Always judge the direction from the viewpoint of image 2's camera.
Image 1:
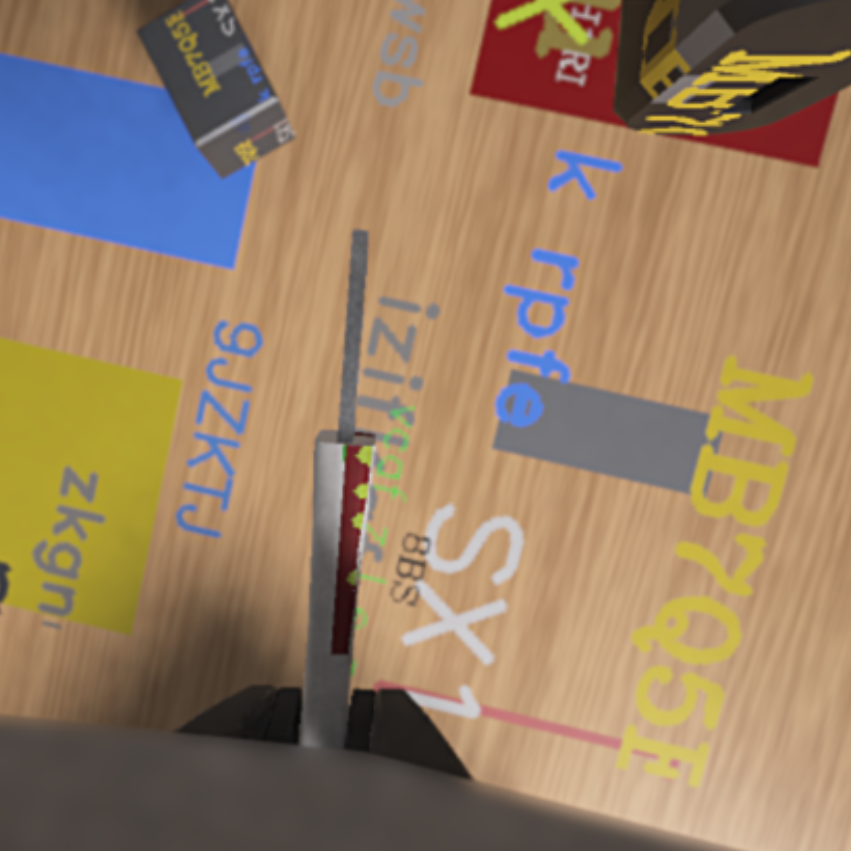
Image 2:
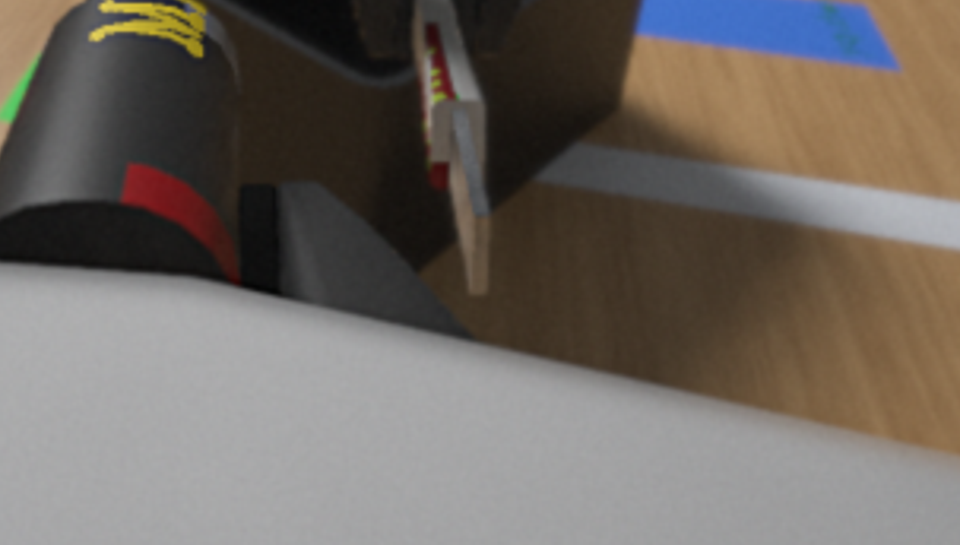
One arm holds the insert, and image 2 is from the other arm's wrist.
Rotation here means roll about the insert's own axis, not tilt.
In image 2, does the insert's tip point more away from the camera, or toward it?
Toward
